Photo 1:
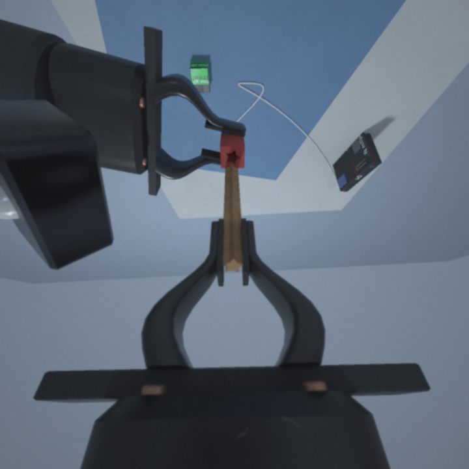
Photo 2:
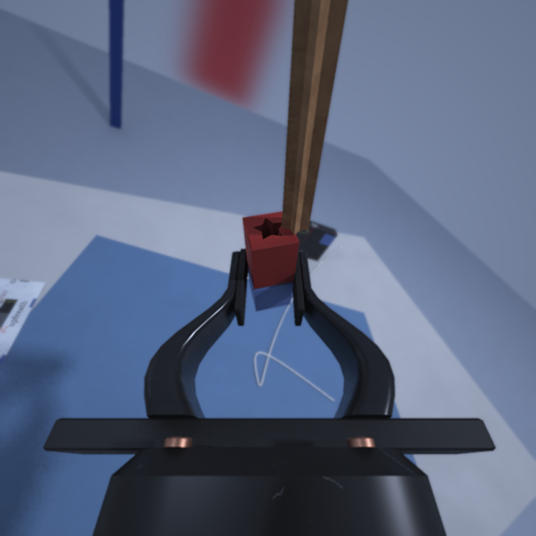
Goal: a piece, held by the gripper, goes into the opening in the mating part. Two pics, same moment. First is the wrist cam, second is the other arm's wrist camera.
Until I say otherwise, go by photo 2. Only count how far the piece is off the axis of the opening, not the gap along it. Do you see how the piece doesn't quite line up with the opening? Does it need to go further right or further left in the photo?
It needs to go further left.
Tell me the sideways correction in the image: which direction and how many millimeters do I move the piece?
Left, 8 mm
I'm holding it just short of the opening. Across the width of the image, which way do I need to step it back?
To the left.
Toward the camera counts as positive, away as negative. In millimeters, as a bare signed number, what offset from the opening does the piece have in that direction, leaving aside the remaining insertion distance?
-2
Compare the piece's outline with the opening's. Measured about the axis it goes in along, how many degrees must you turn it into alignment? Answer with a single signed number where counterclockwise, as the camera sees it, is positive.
-14 degrees
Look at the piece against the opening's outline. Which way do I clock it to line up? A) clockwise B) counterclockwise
A
